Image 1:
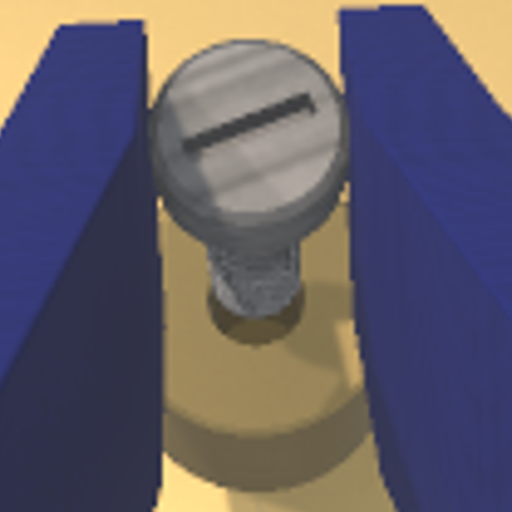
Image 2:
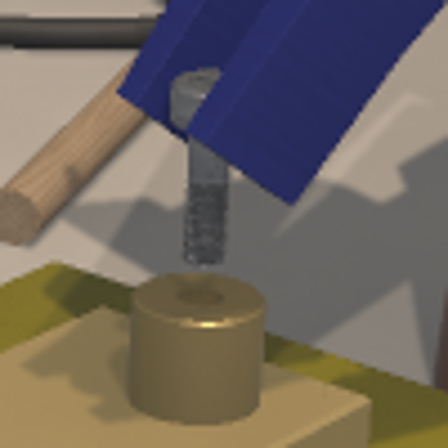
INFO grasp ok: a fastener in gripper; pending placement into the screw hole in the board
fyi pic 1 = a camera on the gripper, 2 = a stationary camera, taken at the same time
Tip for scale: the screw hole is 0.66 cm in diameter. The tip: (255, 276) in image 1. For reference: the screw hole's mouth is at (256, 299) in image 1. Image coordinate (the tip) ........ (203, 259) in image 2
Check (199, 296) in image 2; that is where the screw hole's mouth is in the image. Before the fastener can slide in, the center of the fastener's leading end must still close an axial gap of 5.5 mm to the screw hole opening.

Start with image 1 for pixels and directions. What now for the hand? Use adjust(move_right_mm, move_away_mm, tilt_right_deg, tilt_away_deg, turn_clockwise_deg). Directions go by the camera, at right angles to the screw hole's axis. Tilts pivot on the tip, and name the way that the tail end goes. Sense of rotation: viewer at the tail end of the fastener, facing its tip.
adjust(0.0, 0.3, 0, 0, 0)
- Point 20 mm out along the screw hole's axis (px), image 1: (251, 193)
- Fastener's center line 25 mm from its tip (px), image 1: (249, 132)
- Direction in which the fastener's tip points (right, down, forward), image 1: [-0.03, 0.38, 0.92]
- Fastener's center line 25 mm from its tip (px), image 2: (213, 88)
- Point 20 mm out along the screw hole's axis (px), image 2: (207, 161)
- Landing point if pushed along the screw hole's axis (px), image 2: (201, 296)
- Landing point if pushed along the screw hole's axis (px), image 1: (256, 302)
